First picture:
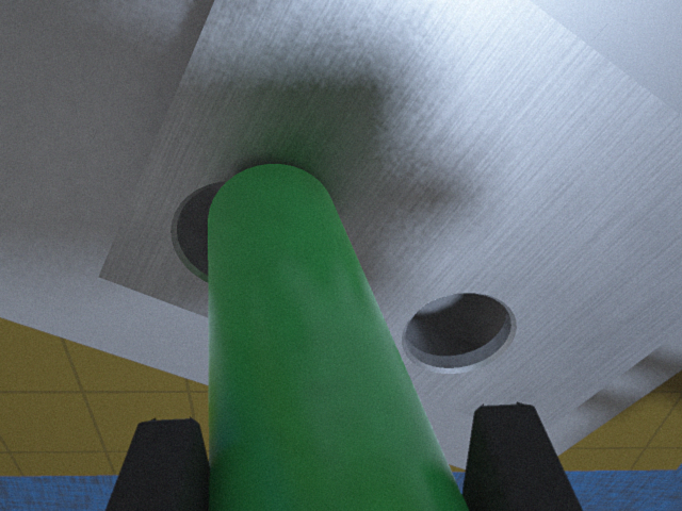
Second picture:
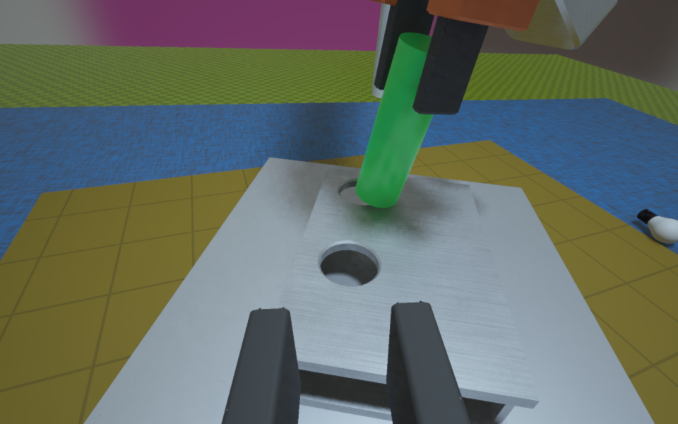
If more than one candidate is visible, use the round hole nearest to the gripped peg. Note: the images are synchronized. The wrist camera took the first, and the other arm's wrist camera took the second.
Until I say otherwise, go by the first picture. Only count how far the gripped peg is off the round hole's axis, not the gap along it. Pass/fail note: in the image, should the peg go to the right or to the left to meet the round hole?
To the left

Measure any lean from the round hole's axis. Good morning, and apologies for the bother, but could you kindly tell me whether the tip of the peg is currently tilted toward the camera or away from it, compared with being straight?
Away

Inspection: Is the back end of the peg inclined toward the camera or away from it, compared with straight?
The back end is inclined 6° toward the camera.

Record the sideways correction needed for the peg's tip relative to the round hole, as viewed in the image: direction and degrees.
Right, 9°

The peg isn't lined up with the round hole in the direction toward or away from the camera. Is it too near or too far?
Too near

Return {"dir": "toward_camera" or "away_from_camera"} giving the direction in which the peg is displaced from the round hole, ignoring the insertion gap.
{"dir": "toward_camera"}
